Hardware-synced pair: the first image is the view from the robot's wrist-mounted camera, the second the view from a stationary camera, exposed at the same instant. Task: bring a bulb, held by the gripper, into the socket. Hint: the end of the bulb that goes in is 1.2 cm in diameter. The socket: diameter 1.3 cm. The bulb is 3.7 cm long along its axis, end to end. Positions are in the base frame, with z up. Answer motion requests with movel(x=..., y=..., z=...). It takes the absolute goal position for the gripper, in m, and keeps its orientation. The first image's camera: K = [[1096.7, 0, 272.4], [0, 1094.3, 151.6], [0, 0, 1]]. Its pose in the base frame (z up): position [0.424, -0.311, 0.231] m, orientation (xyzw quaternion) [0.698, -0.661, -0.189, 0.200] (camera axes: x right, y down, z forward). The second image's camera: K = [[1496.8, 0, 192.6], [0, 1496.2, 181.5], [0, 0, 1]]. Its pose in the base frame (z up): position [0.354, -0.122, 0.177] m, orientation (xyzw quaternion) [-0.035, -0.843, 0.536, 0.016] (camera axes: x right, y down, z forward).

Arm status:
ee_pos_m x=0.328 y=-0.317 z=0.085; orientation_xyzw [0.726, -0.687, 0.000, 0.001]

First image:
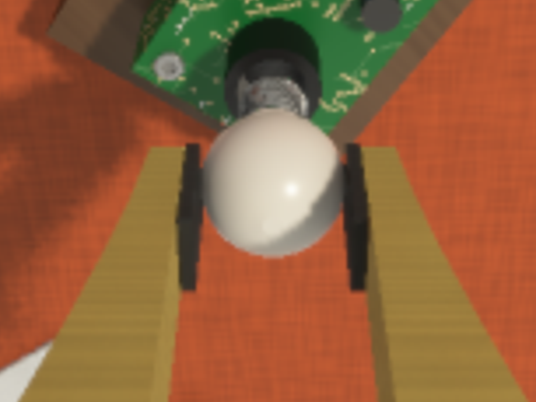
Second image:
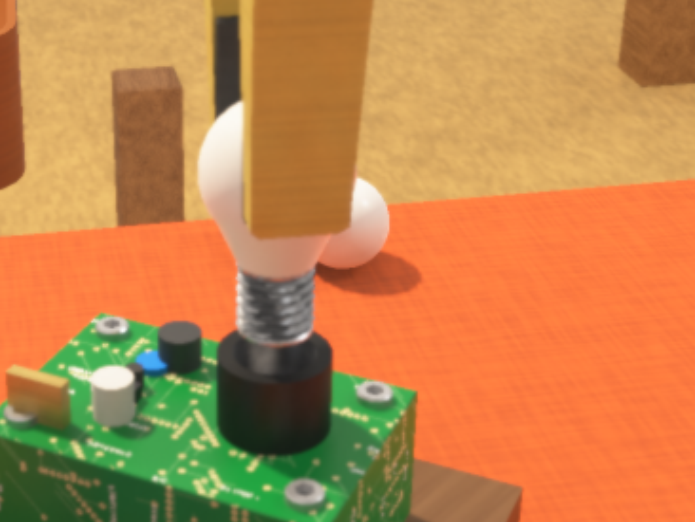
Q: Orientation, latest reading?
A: [0.726, -0.687, 0.000, 0.001]
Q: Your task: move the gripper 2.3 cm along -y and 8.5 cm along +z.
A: movel(x=0.328, y=-0.340, z=0.170)
